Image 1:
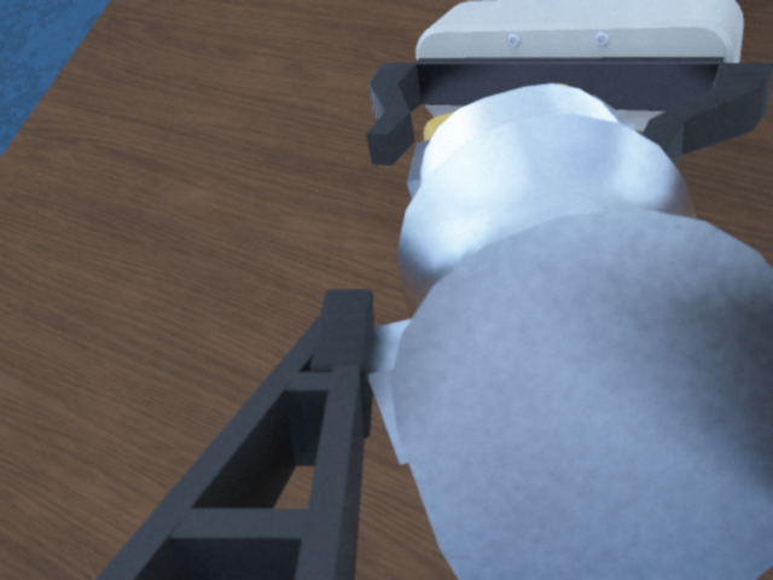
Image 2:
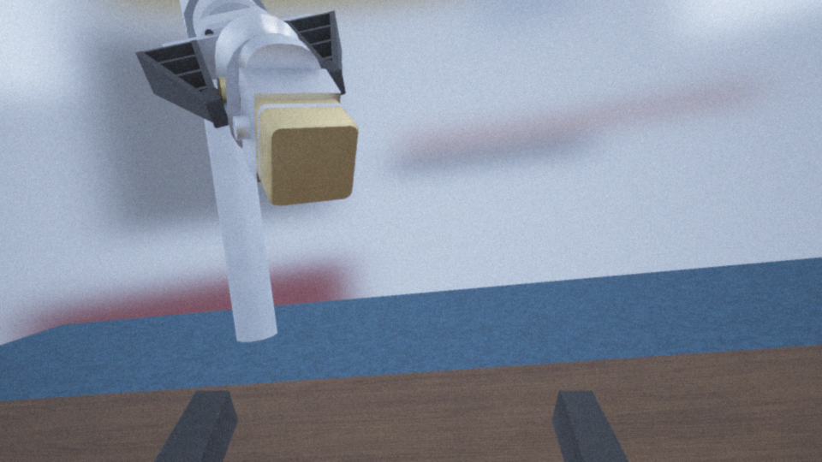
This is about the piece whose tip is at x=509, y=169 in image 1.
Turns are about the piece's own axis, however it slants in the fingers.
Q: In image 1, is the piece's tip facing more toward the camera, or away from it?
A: Away
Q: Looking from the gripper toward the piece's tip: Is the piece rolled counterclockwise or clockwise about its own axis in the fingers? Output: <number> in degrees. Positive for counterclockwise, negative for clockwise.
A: 14
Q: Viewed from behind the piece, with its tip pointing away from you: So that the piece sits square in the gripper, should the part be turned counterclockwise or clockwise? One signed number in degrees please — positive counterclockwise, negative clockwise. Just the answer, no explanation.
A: -14
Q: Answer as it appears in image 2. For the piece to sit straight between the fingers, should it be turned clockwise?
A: No
